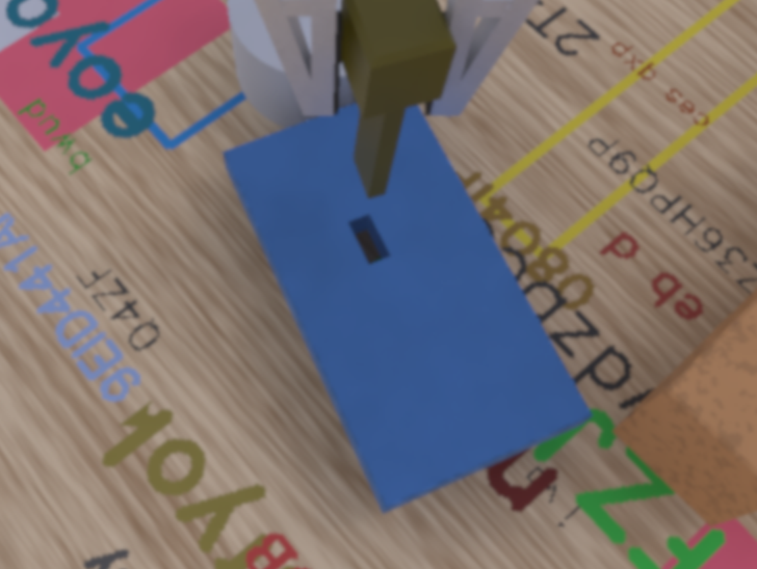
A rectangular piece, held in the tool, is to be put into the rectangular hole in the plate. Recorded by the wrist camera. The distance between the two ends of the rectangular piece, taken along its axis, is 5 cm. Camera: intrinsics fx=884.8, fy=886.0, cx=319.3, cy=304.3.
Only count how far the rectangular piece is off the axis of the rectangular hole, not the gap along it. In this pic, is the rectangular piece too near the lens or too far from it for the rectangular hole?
Too far
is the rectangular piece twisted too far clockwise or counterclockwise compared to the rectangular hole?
clockwise
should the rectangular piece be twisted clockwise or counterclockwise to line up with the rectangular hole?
counterclockwise
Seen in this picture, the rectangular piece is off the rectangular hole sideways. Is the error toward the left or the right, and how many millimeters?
Toward the left, 1.5 mm
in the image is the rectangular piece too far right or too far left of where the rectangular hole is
too far left
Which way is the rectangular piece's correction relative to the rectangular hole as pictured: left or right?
Right
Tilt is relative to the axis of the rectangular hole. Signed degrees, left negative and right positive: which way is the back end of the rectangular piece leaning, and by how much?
+2.1°
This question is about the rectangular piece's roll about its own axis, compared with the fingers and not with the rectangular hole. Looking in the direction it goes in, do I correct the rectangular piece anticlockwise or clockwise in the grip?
clockwise
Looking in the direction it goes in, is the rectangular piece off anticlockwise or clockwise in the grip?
anticlockwise
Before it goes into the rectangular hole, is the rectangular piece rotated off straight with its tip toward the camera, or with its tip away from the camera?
It's rotated with its tip away from the camera.
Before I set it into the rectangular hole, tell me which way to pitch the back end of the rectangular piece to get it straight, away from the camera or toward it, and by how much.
Away from the camera by 3.5°
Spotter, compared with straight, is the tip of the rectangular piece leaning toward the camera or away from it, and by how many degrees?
Away from the camera, 3.5°
